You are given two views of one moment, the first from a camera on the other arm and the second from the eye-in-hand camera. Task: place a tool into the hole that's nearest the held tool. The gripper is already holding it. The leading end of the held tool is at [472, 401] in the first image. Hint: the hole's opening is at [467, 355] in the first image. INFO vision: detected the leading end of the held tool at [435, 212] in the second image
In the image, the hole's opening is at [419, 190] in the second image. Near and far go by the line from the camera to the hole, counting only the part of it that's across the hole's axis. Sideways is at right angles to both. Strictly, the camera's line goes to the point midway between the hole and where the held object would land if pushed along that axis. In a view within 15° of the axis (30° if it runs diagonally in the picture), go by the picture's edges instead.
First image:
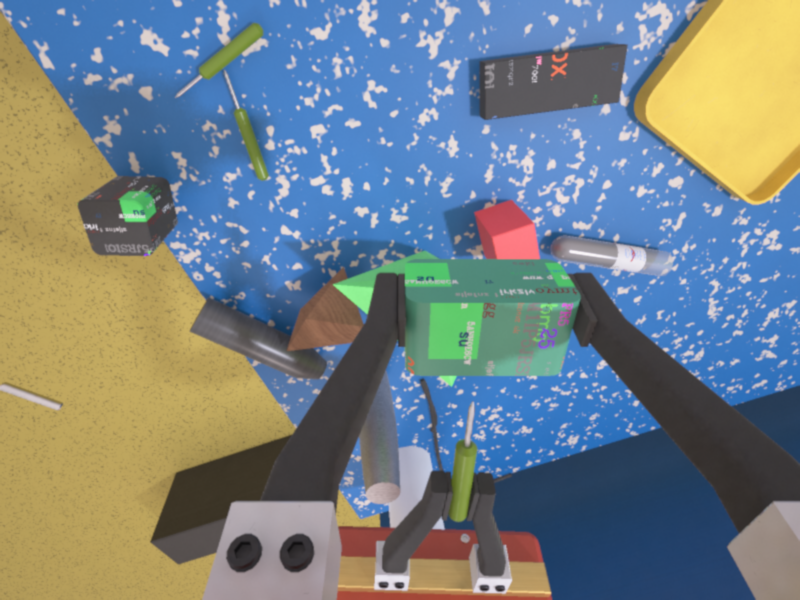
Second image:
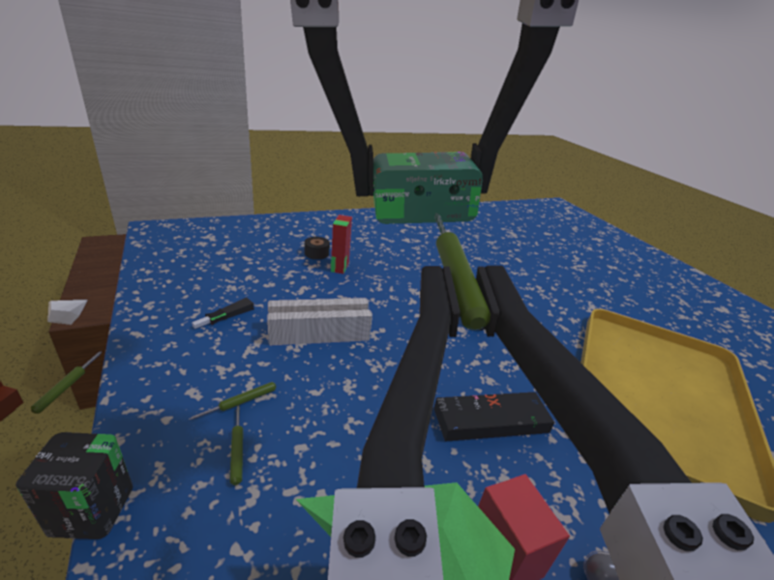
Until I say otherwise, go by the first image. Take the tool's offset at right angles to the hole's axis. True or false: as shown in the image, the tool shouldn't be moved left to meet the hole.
False
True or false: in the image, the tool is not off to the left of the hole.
True
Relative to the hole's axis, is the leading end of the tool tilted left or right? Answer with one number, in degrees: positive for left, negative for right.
-1
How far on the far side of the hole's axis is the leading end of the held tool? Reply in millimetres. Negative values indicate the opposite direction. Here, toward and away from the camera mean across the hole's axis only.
2.3
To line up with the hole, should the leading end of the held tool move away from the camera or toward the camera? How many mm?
Toward, 2.3 mm
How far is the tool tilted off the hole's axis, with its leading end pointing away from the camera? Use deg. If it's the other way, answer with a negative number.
-1
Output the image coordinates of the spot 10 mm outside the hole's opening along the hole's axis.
[464, 379]
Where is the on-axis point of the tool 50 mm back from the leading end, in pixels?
[461, 486]
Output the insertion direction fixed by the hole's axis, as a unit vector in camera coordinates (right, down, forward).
[0.00, -0.84, -0.54]
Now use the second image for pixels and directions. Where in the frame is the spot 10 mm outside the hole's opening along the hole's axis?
[422, 198]
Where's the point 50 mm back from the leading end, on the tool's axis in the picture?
[461, 279]
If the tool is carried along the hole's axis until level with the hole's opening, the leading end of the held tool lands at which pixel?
[427, 193]
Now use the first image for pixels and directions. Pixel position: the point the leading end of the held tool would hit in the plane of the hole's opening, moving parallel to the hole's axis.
[478, 352]
